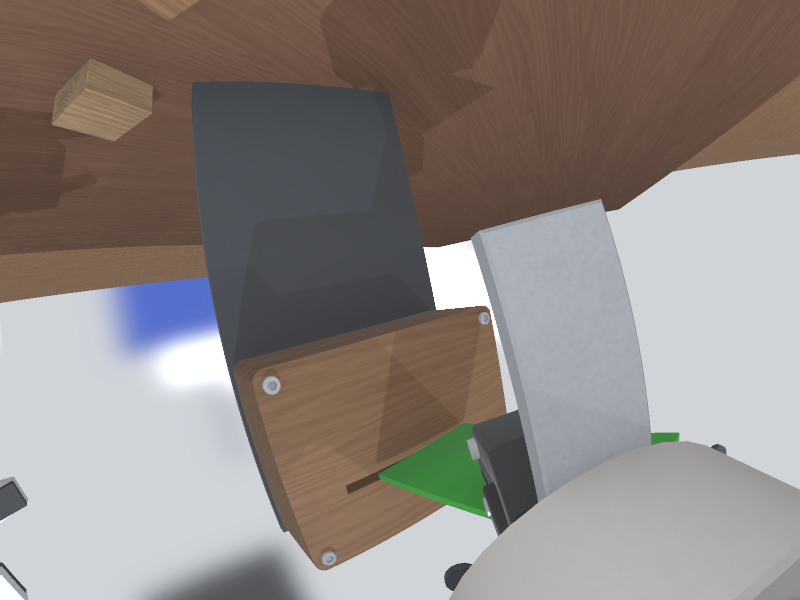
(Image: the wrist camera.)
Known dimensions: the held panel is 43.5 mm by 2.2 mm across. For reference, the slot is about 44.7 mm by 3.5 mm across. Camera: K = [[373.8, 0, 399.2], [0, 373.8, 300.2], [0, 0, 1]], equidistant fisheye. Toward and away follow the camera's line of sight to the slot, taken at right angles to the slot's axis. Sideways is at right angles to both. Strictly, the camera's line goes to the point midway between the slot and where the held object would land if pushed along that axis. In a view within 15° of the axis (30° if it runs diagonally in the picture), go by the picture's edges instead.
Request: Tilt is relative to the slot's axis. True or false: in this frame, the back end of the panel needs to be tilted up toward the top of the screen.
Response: False
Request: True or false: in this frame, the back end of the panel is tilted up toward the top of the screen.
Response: True
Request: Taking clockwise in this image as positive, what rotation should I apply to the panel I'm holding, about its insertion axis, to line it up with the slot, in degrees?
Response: +3°
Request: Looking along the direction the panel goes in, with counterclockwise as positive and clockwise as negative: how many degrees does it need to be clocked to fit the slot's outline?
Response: -3°
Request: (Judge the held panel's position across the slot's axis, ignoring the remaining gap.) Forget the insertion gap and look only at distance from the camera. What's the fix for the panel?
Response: Move it toward the camera.
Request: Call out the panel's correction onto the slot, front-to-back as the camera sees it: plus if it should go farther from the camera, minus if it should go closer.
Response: -6.3 mm
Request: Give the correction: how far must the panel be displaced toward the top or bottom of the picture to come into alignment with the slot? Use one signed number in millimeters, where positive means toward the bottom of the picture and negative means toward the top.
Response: +9.2 mm
